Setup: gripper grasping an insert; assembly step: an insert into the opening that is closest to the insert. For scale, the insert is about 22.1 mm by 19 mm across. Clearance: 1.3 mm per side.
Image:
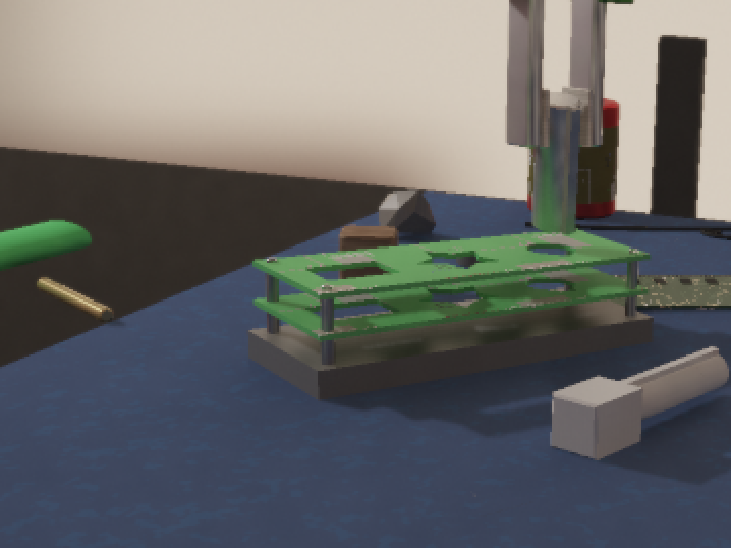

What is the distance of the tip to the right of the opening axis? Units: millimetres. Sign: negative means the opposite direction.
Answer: +0.5

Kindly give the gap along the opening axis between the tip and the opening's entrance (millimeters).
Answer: 9.1 mm

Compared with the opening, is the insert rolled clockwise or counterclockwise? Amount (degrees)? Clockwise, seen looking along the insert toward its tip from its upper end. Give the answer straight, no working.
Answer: counterclockwise, 3°

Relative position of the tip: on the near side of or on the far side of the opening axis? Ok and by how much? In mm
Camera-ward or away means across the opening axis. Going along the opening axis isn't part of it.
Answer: Hard to tell from this view: somewhere between 4.0 mm to the near side and 14.0 mm to the far side. A closer look or another angle would help.

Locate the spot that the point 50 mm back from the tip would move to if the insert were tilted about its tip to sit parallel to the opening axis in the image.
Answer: (556, 114)

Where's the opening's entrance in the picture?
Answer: (551, 248)

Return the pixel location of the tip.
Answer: (553, 225)

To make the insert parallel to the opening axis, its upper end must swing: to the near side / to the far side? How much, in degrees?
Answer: far side, 13°

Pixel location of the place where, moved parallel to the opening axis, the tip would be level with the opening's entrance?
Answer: (552, 245)
